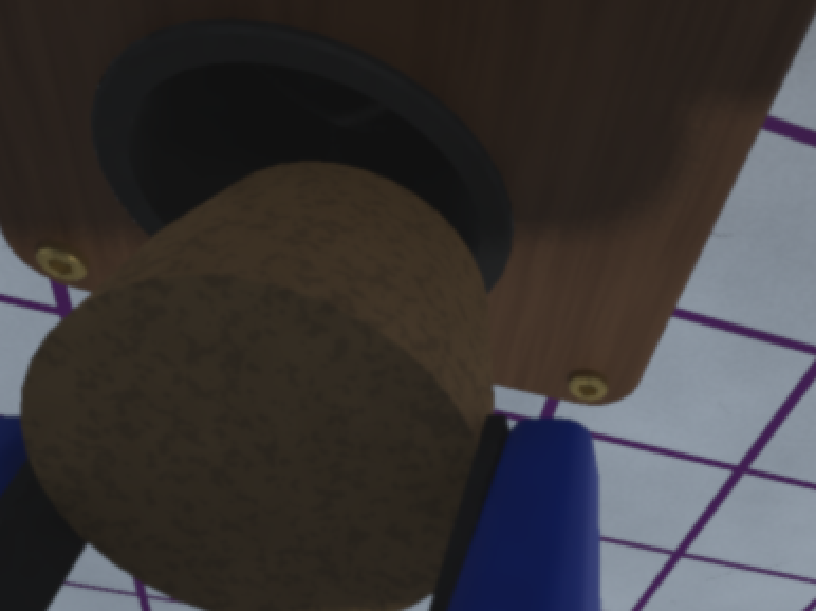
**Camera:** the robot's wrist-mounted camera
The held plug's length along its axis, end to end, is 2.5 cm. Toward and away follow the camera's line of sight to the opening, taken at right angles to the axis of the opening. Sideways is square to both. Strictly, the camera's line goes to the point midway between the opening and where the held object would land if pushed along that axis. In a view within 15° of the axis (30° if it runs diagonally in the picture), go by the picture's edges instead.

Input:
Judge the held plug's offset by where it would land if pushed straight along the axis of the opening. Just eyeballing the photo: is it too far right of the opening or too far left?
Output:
It's too far right.
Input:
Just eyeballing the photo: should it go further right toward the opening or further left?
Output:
It should go further left.
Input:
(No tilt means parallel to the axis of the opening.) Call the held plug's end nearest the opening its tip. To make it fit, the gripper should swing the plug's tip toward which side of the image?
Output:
Left
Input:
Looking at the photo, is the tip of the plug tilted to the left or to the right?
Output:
To the right.
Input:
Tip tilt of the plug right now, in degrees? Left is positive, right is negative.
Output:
-6°
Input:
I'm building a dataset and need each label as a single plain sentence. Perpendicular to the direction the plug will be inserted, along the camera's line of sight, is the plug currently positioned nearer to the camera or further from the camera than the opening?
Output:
It is positioned further from the camera.
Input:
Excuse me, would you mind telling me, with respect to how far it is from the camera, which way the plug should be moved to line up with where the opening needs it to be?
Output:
Nearer the camera
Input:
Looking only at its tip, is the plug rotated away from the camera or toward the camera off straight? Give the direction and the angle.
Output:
Away from the camera, 21°
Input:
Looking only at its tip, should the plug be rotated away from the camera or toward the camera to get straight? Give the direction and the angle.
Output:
Toward the camera, 21°
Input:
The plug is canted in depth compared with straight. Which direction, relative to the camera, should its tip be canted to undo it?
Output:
Toward the camera
